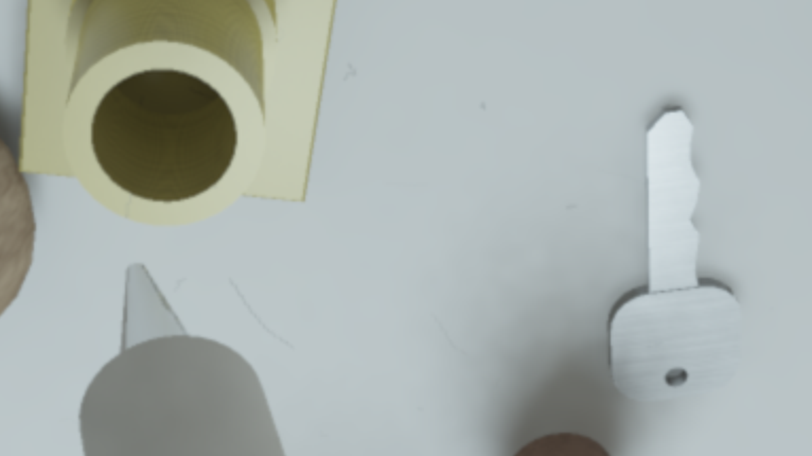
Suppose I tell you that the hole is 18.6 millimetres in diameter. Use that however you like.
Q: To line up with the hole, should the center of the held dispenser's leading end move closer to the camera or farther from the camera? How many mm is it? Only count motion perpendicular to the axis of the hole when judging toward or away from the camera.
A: 1.5 mm farther
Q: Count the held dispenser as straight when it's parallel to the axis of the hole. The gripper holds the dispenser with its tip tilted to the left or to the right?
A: The tip is tilted to the left.
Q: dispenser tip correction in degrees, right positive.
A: 10.2
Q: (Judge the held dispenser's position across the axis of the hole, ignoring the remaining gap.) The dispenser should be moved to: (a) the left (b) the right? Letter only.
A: b
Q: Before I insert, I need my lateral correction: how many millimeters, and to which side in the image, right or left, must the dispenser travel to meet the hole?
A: 1.8 mm, right
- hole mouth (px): (164, 137)
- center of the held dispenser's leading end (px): (136, 271)
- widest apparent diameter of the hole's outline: 147 px
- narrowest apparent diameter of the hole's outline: 132 px
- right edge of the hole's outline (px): (236, 144)
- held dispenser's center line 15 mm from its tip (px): (155, 345)
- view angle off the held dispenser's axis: 31.1°
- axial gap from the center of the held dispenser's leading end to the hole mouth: 36.3 mm
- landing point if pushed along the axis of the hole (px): (150, 124)
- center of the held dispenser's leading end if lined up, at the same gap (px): (151, 284)
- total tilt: 10.2°
